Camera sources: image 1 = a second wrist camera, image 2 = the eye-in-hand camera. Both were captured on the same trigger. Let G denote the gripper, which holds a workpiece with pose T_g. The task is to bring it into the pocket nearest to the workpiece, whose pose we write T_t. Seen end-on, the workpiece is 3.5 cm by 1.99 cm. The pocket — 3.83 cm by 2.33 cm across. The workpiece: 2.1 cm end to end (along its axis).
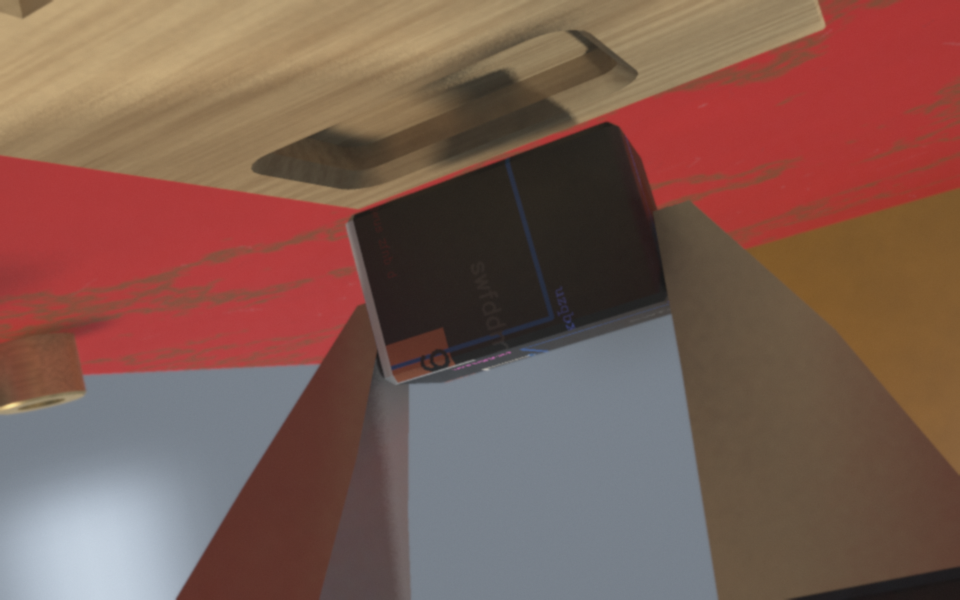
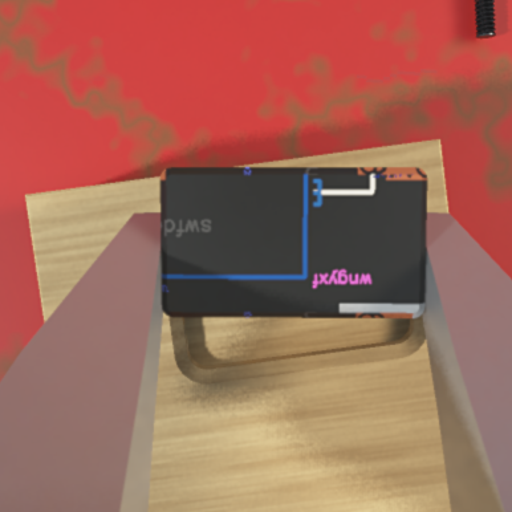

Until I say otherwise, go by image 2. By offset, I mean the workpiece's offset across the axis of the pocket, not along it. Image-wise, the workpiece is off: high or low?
High
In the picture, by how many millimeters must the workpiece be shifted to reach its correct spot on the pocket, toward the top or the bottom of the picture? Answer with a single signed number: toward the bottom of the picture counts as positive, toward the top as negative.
+9.9 mm
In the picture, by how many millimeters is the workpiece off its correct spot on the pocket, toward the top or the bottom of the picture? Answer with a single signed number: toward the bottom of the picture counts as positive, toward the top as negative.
-9.9 mm
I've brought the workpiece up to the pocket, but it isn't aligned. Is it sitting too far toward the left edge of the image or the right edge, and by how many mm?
The left edge, 1.3 mm
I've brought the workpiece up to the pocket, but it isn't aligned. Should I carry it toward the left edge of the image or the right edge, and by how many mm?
The right edge, 1.3 mm
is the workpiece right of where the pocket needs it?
no
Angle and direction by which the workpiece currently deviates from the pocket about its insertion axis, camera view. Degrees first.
8° clockwise
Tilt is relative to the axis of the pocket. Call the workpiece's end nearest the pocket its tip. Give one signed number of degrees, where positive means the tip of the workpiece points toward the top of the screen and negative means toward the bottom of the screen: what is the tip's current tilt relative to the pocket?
2
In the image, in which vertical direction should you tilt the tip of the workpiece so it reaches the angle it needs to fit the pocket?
Down
